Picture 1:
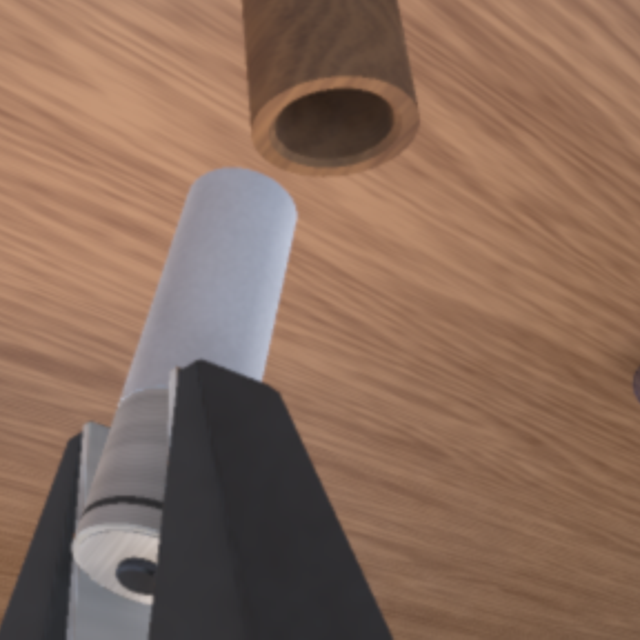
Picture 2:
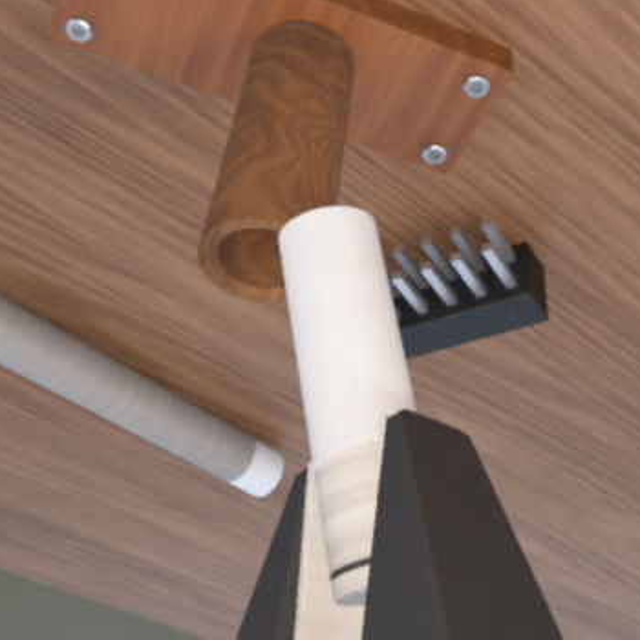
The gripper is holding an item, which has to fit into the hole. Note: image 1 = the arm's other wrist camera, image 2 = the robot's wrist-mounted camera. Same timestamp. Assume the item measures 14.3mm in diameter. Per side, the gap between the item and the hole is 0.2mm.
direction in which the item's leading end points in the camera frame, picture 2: [-0.20, -0.83, 0.51]
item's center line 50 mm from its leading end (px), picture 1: (143, 569)
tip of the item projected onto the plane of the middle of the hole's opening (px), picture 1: (240, 185)
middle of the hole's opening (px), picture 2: (263, 263)
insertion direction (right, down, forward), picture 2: [0.05, -0.71, 0.70]
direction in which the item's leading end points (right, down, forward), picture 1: [0.22, -0.62, 0.76]
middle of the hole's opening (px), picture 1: (335, 129)

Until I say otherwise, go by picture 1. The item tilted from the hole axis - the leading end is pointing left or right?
right

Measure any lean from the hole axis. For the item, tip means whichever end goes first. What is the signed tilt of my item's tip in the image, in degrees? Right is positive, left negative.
13°
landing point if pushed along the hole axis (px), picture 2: (329, 214)
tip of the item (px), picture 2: (327, 230)
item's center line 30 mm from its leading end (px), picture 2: (363, 428)

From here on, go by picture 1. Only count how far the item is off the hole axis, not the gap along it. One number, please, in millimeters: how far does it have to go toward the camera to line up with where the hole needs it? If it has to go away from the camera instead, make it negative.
+10.4 mm

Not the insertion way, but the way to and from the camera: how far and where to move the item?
10.4 mm closer to the camera
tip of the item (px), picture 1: (242, 207)
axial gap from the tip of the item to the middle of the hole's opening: 3.4 mm
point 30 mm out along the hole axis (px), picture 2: (228, 431)

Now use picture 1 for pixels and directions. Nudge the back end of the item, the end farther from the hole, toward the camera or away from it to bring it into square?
Away from it

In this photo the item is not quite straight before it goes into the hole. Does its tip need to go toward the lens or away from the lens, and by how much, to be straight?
Toward the lens, 15°
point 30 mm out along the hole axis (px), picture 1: (365, 357)
